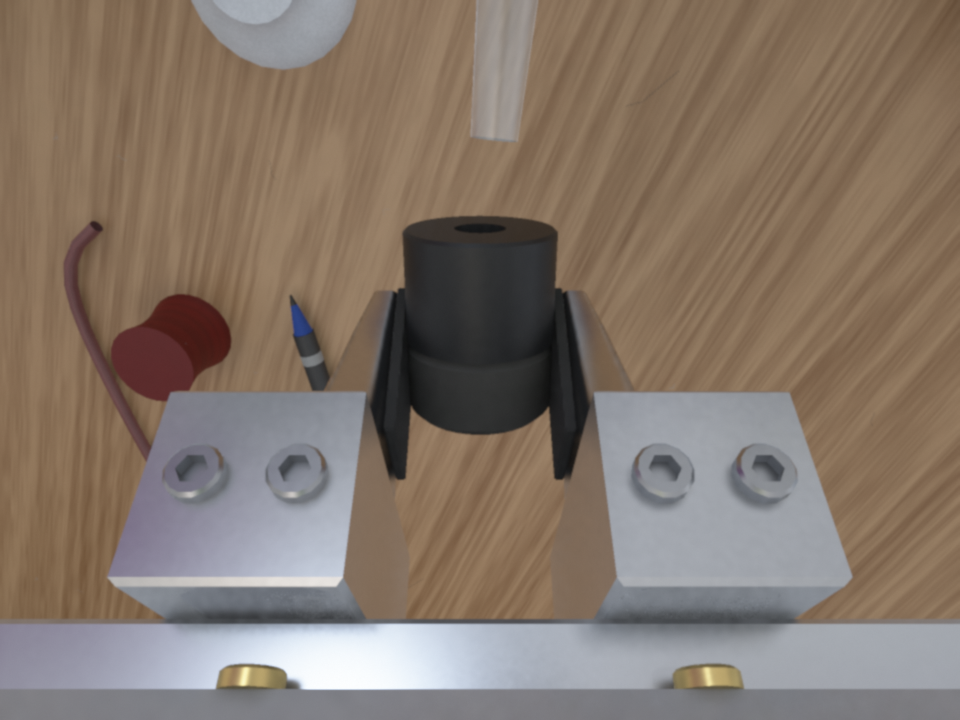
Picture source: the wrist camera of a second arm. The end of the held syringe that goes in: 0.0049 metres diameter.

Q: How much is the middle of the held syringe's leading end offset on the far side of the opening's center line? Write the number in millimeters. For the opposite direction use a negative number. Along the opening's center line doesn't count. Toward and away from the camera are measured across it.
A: -21.6
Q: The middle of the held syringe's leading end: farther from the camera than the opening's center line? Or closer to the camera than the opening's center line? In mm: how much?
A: 21.6 mm closer
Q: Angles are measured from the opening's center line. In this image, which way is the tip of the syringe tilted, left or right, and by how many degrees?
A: Left, 5.2 degrees
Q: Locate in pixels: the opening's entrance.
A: (480, 228)
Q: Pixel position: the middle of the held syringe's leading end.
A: (494, 139)
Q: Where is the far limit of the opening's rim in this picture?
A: (480, 223)
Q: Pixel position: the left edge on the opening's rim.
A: (454, 228)
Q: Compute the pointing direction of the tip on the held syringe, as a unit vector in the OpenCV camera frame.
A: [-0.09, 0.91, 0.40]
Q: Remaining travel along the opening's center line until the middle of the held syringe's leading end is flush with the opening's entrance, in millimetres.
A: 11.3 mm
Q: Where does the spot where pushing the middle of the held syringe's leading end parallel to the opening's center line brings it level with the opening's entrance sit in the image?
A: (492, 272)
